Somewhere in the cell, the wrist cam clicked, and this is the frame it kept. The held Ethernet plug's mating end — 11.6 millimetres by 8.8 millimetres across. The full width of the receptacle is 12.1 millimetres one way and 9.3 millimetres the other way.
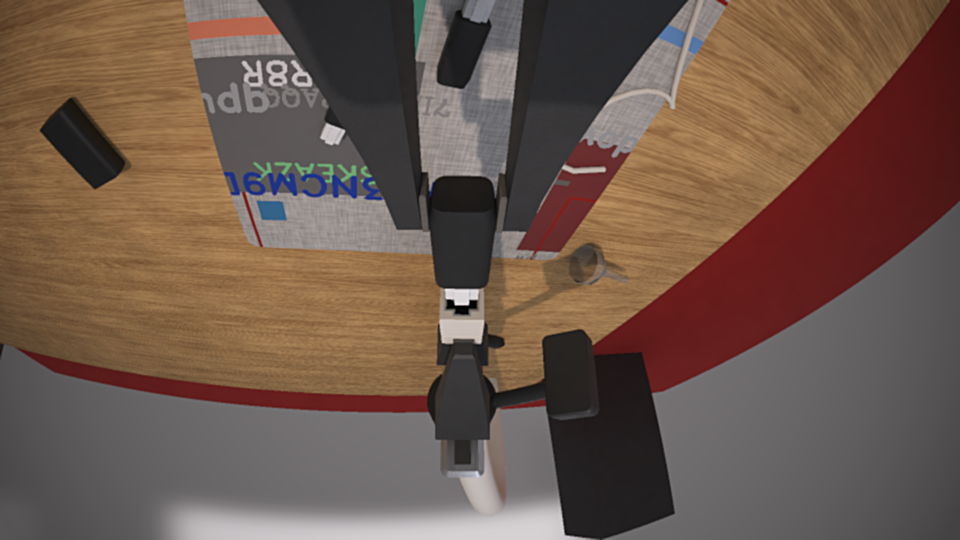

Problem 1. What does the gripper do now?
It's lined up and straight, so slide it straight in.
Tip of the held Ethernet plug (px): (461, 291)
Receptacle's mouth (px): (462, 301)
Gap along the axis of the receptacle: 8.3 mm
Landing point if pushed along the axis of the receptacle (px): (461, 301)
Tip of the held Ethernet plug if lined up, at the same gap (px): (462, 291)
